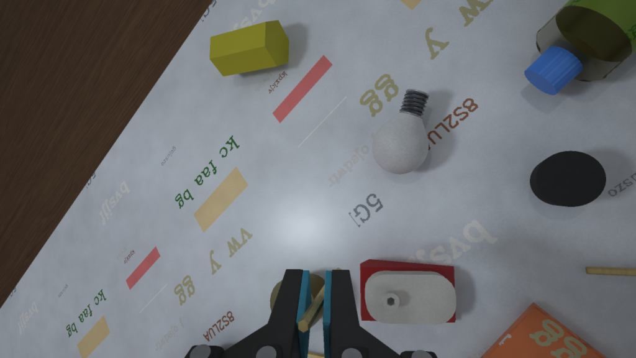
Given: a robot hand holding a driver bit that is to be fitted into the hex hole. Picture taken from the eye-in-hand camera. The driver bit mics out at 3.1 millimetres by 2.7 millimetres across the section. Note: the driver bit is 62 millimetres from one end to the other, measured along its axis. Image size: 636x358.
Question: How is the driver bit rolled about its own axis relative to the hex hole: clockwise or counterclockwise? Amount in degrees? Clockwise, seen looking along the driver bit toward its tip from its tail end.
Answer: Hard to tell from this view: somewhere between 6° clockwise and 28° counterclockwise. I'd look again from closer, or from another side.

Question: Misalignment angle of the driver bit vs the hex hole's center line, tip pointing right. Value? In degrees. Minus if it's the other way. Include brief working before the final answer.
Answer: Tip at [338, 271]
50 mm back along its center line: [313, 310]
If it were straight, that would be at [337, 311]
The difference has a component of 23.5 px left
At about 3.61 px/mm, that's 23.5 / 3.61 = 6.5 mm
Its tail end leans asin(6.5 / 50) = 7° that way, so its tip points right
Answer: 7

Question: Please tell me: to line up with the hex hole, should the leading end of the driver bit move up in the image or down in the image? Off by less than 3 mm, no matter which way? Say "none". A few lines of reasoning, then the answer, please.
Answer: Tip at [338, 271], hex hole at [391, 301]
Gap along the axis ≈ 10.2 mm
Pushed straight in, it lands at [338, 266]
Its miss has a component of 34.6 px up in the image
Scale that way ≈ 2.23 px/mm
Offset = 34.6 / 2.23 = 15.5 mm
Answer: Down

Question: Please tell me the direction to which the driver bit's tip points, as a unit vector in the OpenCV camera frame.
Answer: [0.20, 0.06, 0.98]

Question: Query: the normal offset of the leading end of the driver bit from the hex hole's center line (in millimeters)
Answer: 28.3
